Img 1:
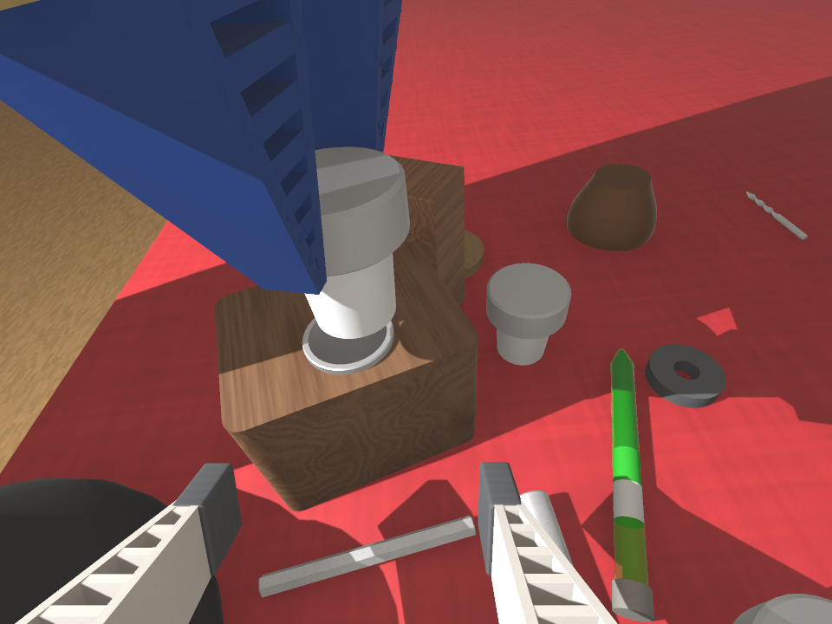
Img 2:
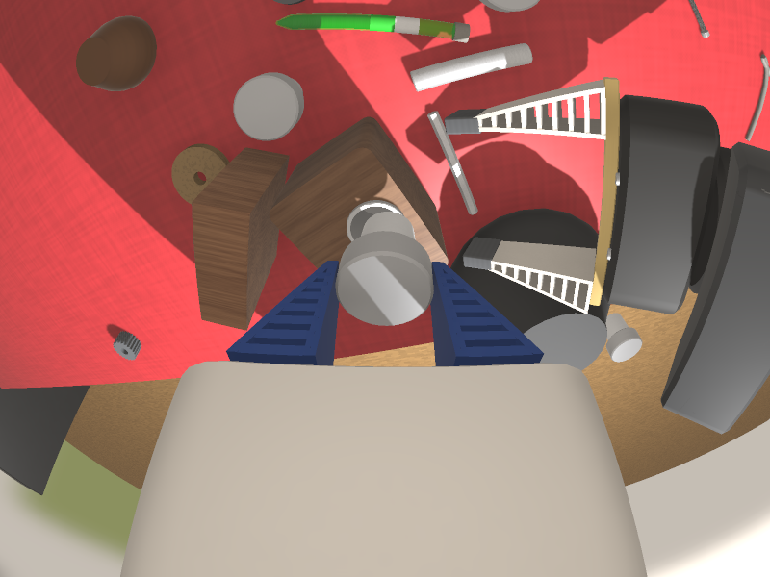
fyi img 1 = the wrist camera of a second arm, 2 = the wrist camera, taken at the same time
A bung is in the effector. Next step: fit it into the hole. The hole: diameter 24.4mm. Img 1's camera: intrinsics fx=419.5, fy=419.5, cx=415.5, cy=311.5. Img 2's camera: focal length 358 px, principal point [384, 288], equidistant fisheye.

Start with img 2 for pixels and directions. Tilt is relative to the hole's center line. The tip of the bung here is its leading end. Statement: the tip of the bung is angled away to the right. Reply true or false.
true
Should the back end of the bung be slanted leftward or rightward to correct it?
It should be slanted rightward.
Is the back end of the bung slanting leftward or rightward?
It slants leftward.
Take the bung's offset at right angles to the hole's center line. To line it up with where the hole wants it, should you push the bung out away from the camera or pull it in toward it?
Push out
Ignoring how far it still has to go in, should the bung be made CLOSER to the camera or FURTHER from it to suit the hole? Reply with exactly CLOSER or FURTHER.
FURTHER
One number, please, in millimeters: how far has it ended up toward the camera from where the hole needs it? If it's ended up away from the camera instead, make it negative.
+8.1 mm
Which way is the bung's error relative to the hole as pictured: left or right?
Right
